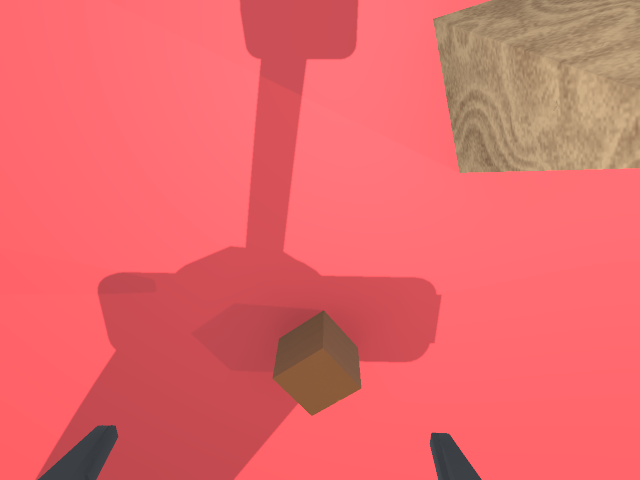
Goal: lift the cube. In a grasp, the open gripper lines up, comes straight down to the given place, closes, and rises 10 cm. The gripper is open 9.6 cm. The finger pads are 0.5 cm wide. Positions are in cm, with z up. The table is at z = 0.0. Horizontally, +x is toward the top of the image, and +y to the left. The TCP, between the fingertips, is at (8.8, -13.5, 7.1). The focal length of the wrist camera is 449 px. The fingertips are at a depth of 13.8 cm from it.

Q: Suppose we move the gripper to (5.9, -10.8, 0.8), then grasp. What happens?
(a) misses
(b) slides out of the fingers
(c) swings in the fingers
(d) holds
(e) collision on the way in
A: e

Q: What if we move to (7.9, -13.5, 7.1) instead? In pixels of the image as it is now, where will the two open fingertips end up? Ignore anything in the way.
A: (123, 452) and (426, 459)

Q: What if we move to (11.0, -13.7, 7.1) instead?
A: (111, 376) and (446, 383)

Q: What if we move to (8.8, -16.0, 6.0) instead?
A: (207, 404) and (500, 410)

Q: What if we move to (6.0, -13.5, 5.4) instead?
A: (151, 449) and (413, 455)

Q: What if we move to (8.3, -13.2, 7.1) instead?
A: (111, 443) and (418, 450)

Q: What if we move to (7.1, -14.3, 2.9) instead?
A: (189, 379) and (425, 384)

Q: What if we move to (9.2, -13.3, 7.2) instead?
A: (109, 423) and (427, 430)
